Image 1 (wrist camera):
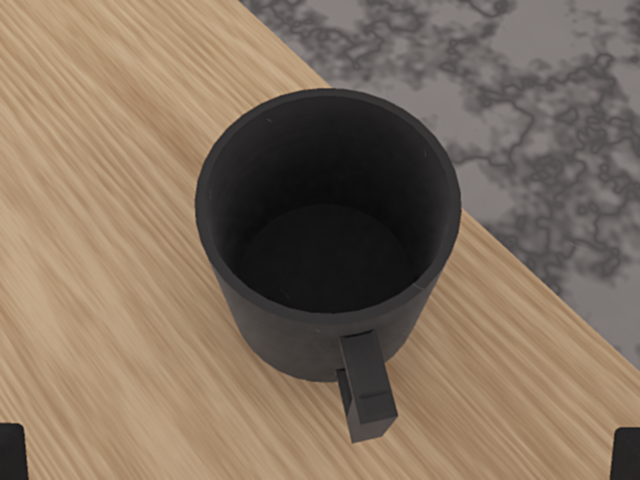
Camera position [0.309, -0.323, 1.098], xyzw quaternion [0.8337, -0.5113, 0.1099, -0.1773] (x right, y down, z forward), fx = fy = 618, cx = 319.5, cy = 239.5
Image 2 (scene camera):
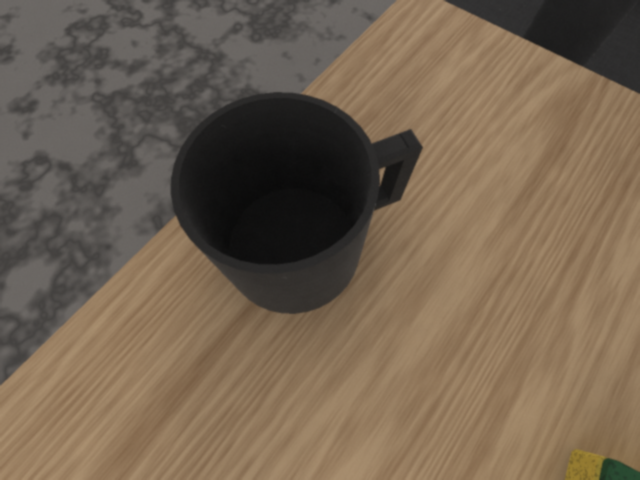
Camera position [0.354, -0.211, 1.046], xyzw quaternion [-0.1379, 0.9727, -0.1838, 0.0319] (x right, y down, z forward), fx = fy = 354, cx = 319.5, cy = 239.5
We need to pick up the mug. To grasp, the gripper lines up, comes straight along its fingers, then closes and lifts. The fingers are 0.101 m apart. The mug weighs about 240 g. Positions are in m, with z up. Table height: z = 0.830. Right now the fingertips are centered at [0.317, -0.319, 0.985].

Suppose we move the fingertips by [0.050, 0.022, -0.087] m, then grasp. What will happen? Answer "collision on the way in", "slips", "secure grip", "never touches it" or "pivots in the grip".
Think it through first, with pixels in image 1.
Open fingertips: [179, 308] and [478, 309]
Their height above the table: 0.068 m
Way in: clear.
The fingers overlap it by 0.023 m from their tips.
Width at the pads: 0.065 m
Once gripped, the pads press on it head-on.
Weight: about 240 g
Center of mass: [329, 268]
The pads can hold that.
Answer: secure grip
